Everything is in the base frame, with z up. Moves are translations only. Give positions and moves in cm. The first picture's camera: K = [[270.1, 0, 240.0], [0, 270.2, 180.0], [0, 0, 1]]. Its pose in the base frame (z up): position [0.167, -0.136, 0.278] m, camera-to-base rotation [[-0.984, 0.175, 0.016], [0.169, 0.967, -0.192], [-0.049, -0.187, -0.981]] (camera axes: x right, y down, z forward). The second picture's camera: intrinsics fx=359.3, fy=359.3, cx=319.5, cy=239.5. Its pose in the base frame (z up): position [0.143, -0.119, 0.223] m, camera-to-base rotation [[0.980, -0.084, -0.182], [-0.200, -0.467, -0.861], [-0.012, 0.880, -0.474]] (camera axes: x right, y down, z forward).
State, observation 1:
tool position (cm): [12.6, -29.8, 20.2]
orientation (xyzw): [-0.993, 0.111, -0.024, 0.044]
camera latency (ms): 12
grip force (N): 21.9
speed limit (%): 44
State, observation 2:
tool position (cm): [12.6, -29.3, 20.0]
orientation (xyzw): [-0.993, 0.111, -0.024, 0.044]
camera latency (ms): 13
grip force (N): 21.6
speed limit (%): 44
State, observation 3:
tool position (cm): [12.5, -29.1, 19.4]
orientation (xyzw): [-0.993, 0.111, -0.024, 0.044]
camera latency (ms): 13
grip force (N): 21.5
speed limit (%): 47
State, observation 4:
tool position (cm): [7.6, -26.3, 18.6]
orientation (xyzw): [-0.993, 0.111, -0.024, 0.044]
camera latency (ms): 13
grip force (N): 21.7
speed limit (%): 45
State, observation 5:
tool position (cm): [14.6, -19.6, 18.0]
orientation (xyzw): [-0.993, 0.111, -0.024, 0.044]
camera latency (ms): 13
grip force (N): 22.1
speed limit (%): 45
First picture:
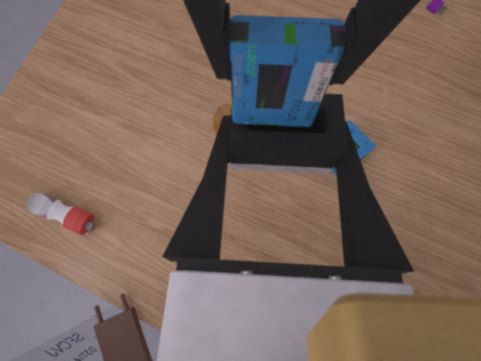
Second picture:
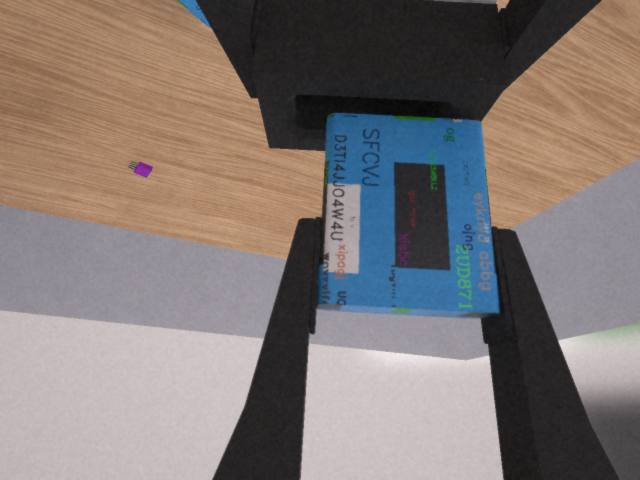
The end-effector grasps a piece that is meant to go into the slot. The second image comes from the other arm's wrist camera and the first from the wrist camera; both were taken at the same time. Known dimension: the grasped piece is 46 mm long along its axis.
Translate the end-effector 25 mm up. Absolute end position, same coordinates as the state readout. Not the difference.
[14.6, -19.6, 20.5]
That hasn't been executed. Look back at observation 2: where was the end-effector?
[12.6, -29.3, 20.0]
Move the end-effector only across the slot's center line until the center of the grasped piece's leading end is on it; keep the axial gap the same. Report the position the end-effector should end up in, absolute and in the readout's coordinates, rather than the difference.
[13.8, -19.5, 18.0]
